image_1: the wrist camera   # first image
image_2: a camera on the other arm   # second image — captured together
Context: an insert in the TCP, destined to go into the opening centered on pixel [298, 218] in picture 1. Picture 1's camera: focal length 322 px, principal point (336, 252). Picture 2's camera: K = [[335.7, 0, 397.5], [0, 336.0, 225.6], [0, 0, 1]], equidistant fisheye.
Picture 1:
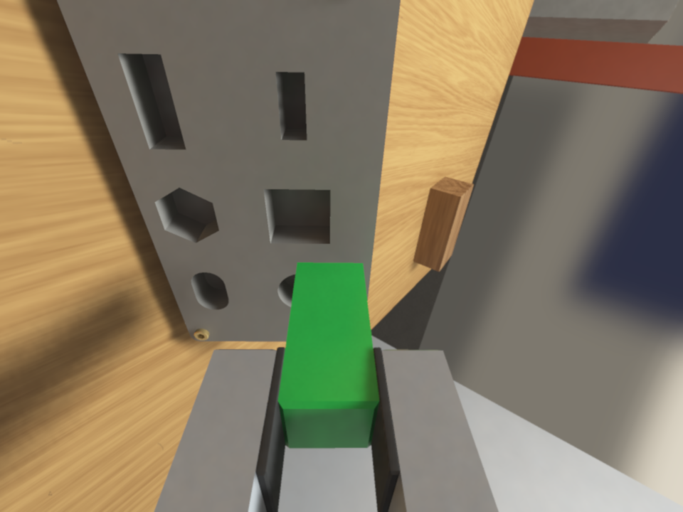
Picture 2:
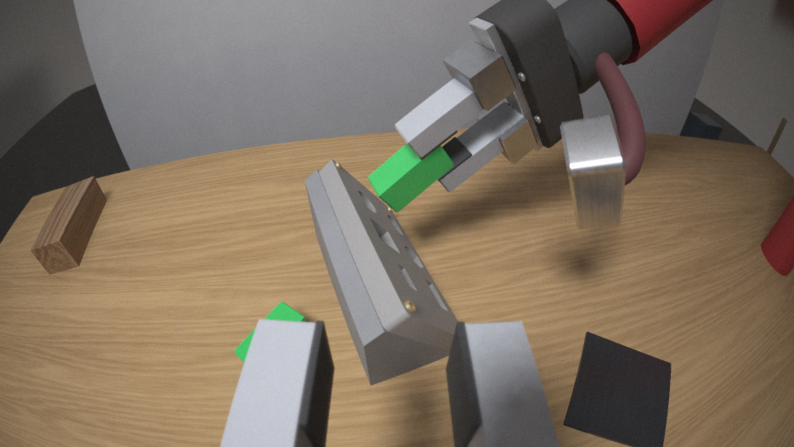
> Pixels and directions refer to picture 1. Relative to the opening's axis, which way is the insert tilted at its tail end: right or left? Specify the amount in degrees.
0°
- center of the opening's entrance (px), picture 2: (384, 235)
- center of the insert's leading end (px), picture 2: (381, 195)
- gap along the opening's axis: 13.1 mm
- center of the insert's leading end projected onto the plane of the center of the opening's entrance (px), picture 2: (365, 209)

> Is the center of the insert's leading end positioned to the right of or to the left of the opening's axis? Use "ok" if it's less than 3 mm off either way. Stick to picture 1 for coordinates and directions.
right

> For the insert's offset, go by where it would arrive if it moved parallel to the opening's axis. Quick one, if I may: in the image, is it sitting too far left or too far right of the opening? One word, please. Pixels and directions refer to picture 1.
right
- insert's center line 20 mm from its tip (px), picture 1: (329, 335)
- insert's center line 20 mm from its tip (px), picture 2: (407, 173)
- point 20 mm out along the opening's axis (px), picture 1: (292, 257)
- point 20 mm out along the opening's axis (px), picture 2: (411, 213)
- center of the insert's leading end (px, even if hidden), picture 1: (329, 284)
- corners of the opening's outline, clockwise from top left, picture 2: (368, 216), (387, 231), (400, 253), (380, 239)
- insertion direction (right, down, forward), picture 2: [-0.76, 0.63, 0.18]
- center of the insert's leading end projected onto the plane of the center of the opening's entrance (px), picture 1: (330, 258)

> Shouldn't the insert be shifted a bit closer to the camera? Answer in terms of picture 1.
Yes
